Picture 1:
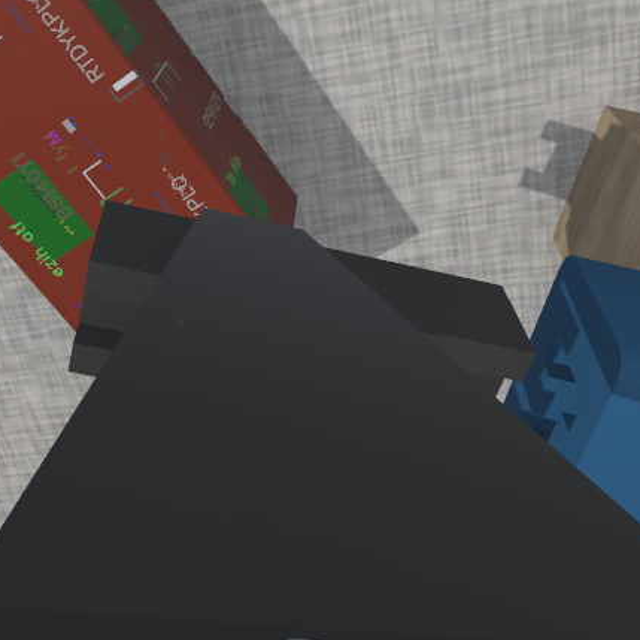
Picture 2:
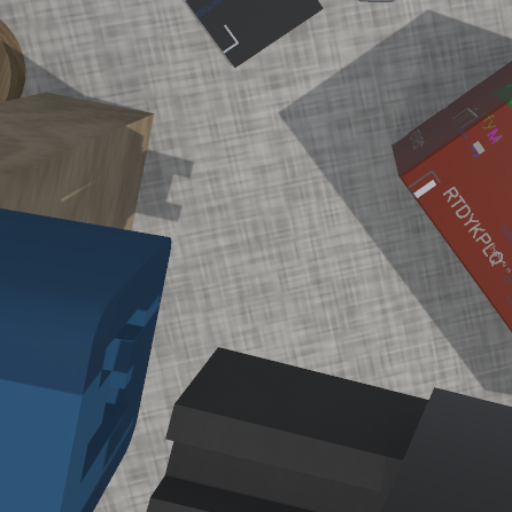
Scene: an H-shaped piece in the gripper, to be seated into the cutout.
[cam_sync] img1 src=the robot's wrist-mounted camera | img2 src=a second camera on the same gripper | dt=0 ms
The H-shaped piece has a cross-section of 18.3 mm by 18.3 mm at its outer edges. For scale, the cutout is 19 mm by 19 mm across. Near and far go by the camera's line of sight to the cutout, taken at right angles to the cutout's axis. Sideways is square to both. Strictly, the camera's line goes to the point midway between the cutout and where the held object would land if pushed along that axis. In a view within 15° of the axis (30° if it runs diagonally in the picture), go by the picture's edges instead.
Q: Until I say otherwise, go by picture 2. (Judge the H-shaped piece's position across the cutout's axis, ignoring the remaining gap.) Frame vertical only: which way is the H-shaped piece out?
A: Toward the bottom

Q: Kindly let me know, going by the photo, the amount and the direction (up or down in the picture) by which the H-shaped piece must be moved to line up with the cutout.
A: Up, 5.5 mm

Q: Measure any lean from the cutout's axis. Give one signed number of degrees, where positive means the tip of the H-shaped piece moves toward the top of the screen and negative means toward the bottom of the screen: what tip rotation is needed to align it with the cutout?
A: -6

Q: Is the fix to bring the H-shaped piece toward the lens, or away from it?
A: Toward the lens, 3.0 mm.

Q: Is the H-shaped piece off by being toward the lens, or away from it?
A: Away from the lens, 3.0 mm.

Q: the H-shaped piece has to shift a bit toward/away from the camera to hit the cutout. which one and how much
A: toward, 3.0 mm

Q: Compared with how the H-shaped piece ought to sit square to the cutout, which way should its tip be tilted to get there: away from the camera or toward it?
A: Toward it

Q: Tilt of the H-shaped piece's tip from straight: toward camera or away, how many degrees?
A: Away, 4°
